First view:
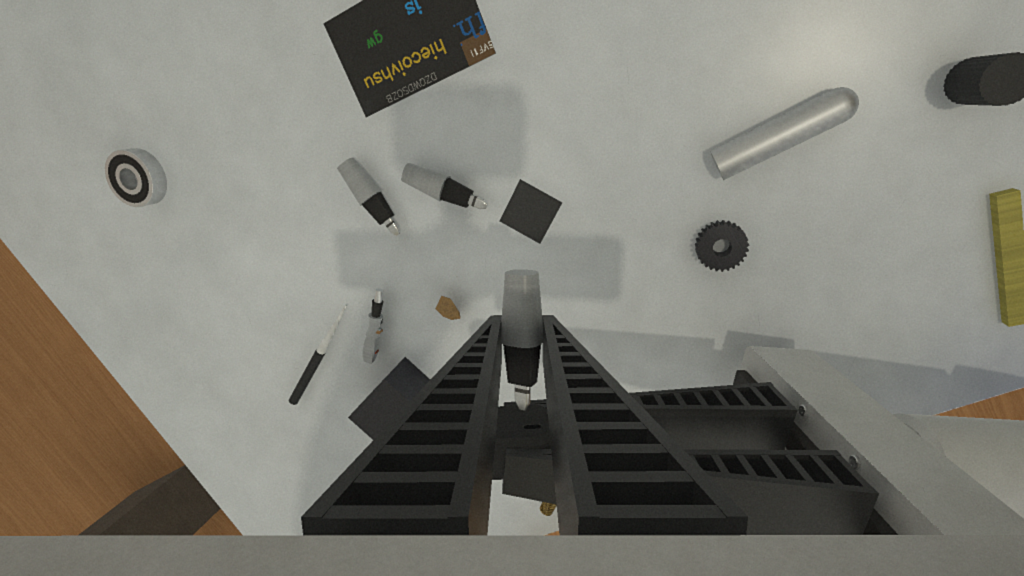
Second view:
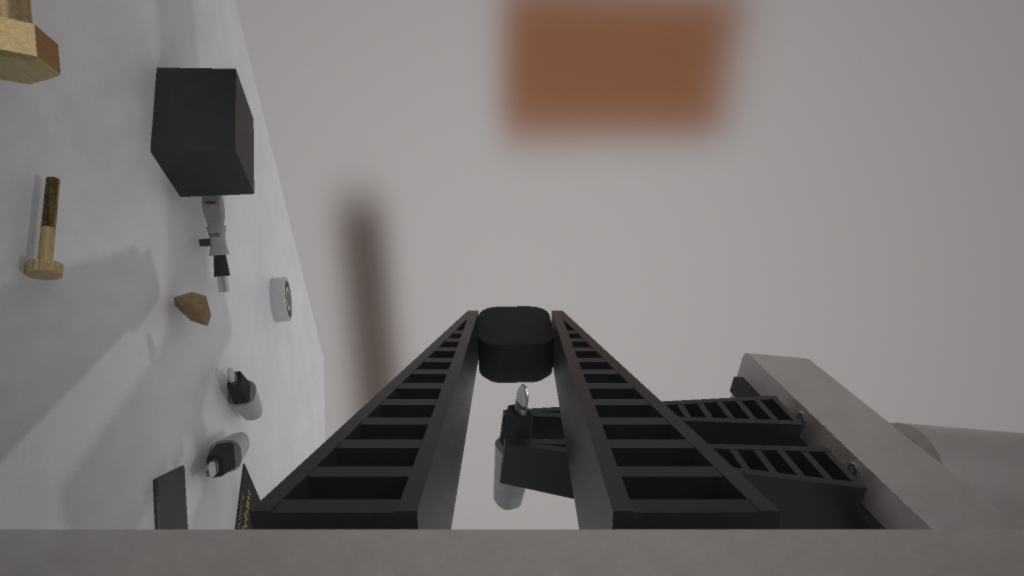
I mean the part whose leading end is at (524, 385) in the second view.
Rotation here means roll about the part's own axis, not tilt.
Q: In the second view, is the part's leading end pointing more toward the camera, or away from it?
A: toward

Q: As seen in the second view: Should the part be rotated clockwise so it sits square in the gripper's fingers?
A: yes
